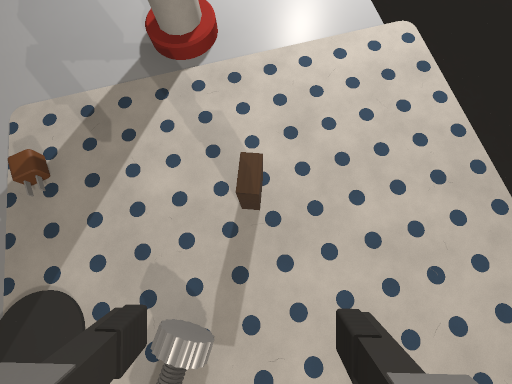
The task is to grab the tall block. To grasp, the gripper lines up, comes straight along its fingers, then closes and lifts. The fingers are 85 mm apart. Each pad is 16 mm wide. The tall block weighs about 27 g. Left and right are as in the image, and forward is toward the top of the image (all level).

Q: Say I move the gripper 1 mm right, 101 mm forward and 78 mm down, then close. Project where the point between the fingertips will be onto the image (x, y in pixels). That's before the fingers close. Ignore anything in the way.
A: (251, 175)

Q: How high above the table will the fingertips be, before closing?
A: 56 mm

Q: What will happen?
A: It's held firmly, and lifts cleanly.

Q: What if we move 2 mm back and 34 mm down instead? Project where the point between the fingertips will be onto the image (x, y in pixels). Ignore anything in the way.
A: (245, 317)

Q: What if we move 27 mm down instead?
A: (244, 315)

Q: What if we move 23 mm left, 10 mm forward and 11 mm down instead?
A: (198, 299)

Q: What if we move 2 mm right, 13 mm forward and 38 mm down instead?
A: (249, 288)

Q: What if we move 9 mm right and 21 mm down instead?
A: (261, 318)

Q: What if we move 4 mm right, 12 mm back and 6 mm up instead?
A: (248, 363)

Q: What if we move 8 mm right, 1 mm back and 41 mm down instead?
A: (259, 313)

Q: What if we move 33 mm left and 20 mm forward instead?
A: (172, 280)
